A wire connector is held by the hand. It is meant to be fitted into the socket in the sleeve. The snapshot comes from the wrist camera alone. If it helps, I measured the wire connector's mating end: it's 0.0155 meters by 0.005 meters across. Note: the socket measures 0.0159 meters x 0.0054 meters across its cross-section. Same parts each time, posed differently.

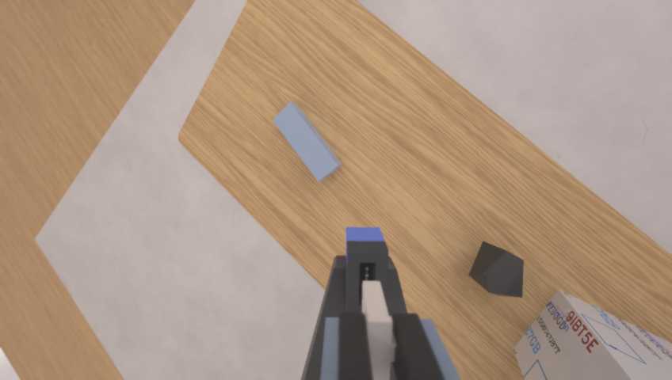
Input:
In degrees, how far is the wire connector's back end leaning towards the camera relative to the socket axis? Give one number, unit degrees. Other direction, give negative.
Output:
0

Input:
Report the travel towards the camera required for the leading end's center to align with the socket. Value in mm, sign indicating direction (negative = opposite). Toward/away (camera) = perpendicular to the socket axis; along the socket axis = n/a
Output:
0.0

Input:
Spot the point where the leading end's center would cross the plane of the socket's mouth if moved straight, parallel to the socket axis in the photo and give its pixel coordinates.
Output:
(367, 284)

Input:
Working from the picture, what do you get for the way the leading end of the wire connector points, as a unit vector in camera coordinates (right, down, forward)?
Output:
[0.02, -0.20, 0.98]

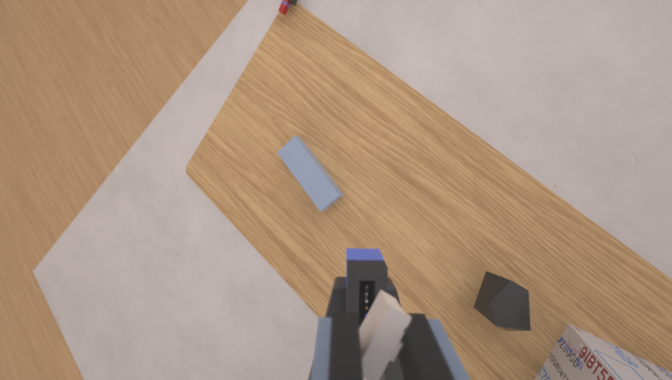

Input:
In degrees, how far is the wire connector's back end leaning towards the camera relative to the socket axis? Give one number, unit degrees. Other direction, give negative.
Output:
11

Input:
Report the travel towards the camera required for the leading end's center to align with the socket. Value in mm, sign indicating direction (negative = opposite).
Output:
-0.8

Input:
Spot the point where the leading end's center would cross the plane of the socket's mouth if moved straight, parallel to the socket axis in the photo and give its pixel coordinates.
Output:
(371, 300)

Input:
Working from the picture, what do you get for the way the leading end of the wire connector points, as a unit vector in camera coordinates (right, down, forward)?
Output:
[0.04, 0.11, 0.99]

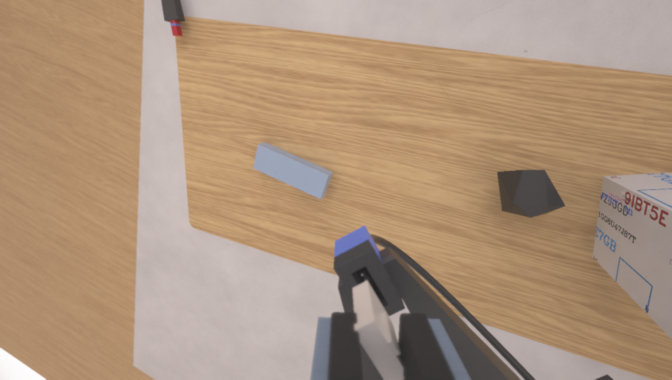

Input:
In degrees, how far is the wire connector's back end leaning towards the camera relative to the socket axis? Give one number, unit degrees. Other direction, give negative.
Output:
0

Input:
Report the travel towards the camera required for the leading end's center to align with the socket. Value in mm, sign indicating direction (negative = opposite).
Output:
0.0

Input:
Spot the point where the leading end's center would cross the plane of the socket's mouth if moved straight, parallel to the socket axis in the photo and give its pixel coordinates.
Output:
(369, 289)

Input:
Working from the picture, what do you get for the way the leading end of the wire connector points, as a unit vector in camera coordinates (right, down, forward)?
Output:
[0.02, -0.20, 0.98]

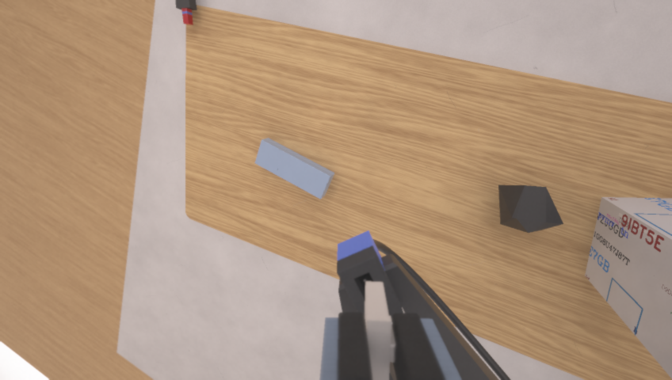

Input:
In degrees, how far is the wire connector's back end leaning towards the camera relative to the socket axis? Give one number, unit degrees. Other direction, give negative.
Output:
2

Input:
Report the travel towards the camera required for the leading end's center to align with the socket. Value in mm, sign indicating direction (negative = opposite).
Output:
-1.7

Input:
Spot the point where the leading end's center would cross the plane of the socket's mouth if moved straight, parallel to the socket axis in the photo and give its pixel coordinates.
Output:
(370, 290)

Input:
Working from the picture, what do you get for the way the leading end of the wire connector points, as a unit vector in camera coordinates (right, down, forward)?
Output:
[0.08, -0.18, 0.98]

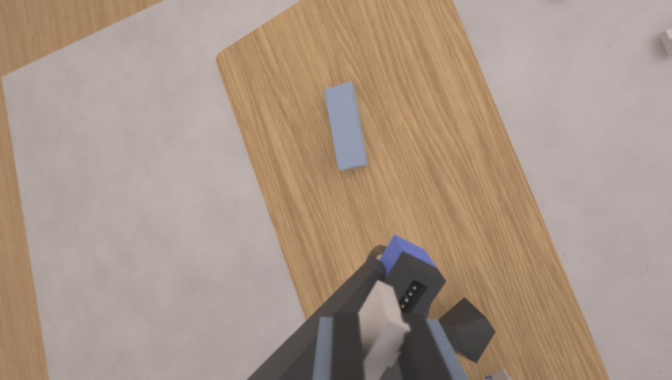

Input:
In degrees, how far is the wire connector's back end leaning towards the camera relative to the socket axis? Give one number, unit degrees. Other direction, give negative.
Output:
0

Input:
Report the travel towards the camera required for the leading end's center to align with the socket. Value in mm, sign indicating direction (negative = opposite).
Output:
-5.6

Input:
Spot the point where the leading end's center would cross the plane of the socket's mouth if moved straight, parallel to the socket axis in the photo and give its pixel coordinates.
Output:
(371, 295)

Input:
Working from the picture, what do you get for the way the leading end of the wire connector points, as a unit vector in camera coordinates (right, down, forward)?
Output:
[0.02, -0.20, 0.98]

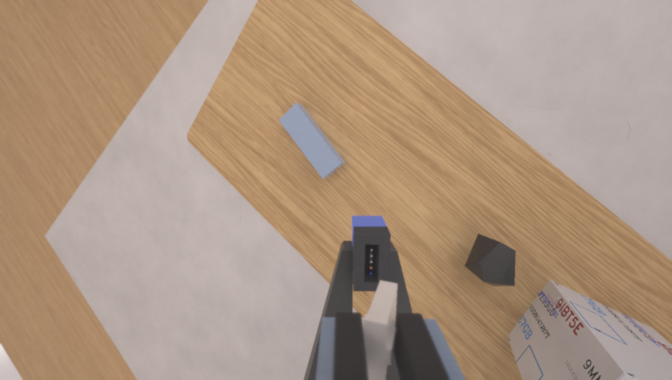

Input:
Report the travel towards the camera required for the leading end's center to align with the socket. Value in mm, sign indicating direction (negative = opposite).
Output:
0.9

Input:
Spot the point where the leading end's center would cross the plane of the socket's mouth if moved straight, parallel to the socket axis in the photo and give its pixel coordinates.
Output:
(377, 264)

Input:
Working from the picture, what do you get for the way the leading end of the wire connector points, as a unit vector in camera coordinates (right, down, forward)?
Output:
[0.34, -0.22, 0.91]
